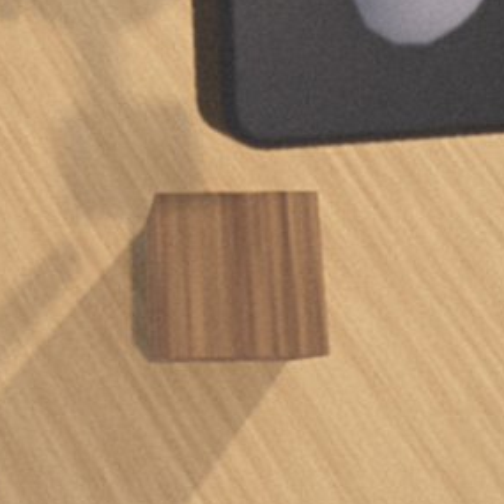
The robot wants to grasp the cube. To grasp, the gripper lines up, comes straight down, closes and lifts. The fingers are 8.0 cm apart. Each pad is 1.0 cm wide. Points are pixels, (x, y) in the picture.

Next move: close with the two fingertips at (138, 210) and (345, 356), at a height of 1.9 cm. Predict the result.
It's held firmly, and lifts cleanly.
